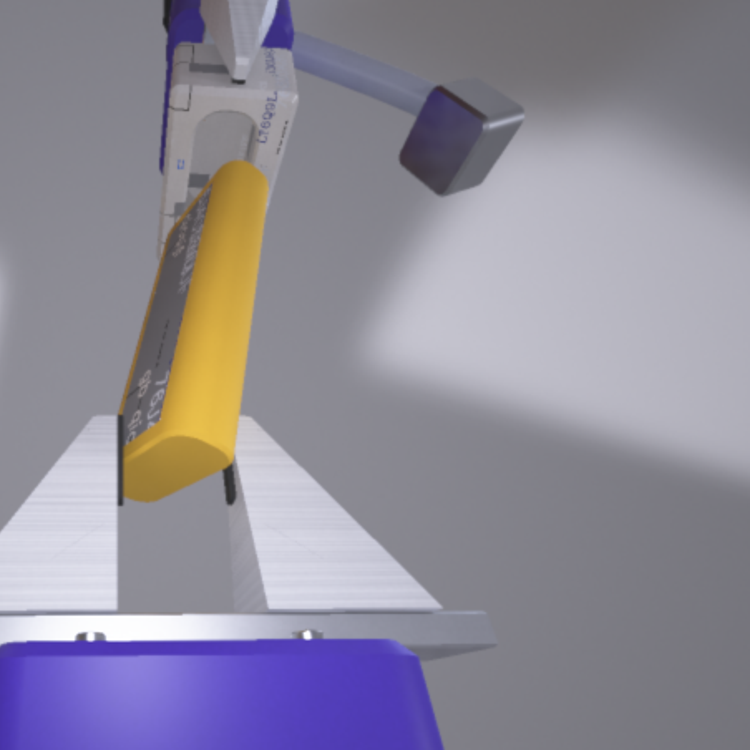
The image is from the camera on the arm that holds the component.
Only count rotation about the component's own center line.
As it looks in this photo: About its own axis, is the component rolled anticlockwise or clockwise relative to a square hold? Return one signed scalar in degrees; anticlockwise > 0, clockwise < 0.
-28.5
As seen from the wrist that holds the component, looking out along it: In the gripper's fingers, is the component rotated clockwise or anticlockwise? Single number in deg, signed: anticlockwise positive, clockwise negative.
-28.5
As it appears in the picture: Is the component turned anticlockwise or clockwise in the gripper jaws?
Clockwise
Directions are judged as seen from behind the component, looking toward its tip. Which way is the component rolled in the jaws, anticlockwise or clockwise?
Clockwise
